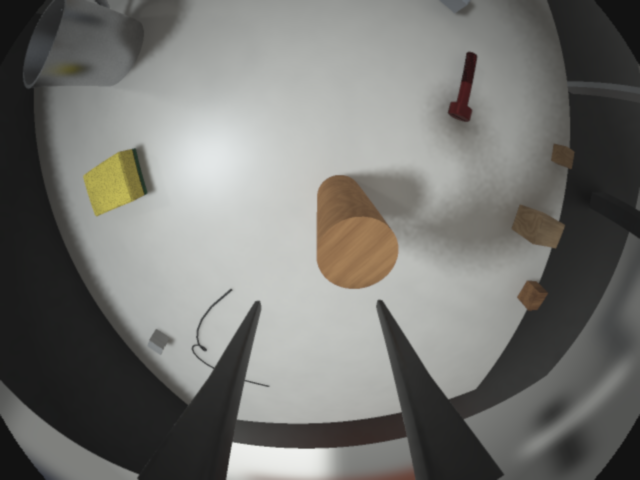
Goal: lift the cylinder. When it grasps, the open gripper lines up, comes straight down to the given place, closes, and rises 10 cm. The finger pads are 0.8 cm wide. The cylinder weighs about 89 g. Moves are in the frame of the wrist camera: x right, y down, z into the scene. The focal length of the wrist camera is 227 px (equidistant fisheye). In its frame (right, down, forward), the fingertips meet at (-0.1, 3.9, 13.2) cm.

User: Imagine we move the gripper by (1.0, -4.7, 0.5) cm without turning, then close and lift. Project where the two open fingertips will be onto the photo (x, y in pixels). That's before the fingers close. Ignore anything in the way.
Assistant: (277, 228) and (390, 227)

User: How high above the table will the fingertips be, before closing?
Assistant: 7.7 cm

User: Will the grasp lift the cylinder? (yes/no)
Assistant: yes
